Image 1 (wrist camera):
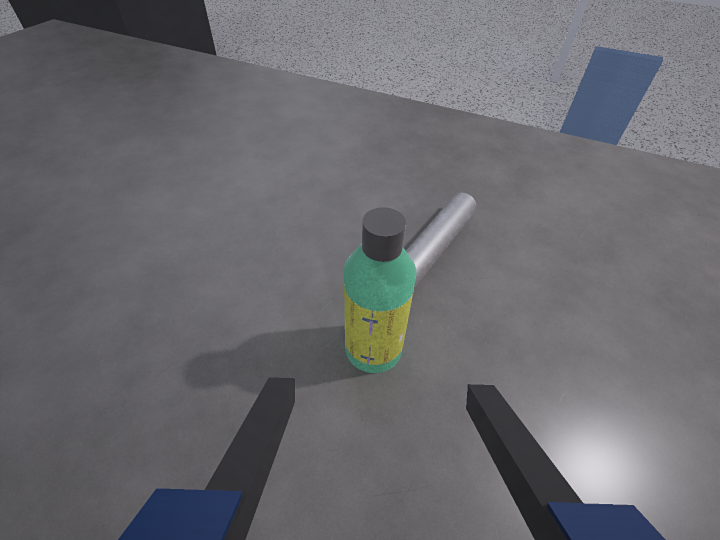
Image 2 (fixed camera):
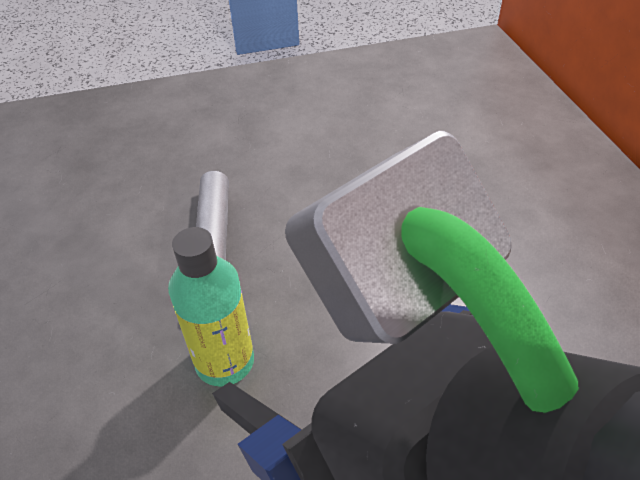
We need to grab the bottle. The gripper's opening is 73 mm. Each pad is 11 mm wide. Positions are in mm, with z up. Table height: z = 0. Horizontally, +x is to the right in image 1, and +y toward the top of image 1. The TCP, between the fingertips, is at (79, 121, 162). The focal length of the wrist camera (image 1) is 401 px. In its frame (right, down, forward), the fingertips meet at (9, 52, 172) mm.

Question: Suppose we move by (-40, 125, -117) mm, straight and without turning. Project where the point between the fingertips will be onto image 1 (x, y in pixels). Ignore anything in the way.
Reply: (320, 313)

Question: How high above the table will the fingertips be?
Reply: 45 mm

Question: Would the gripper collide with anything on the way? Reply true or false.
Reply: true

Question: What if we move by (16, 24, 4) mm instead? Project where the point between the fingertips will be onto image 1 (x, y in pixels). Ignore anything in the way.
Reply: (414, 339)

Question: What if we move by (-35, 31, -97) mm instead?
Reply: (318, 411)

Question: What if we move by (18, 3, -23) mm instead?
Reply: (416, 407)

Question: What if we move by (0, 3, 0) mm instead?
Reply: (380, 385)
